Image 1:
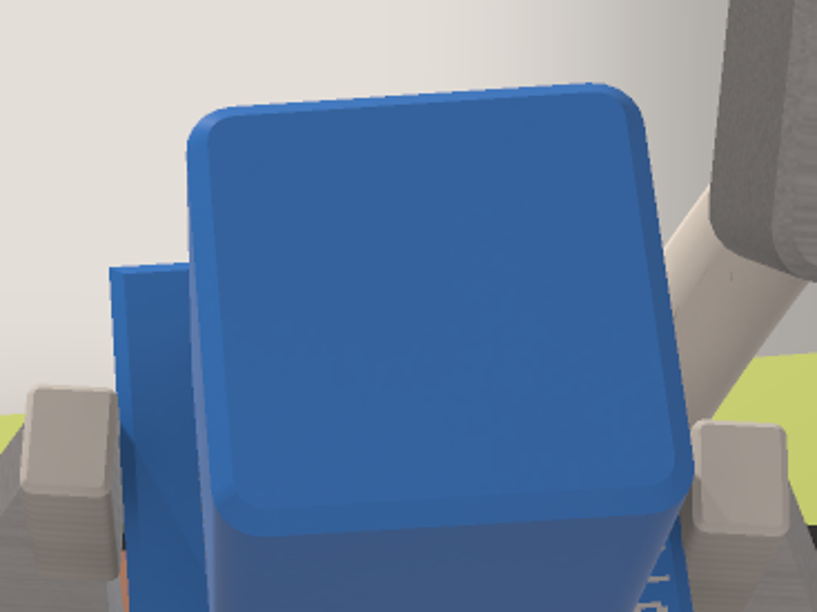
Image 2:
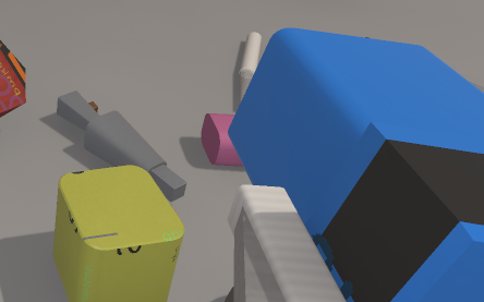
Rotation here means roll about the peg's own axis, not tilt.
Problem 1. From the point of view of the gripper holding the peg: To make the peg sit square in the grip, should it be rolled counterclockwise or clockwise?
counterclockwise
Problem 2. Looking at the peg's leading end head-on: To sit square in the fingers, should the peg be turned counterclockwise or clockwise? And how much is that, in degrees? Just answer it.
clockwise, 7°
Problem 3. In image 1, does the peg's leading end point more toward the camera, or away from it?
toward
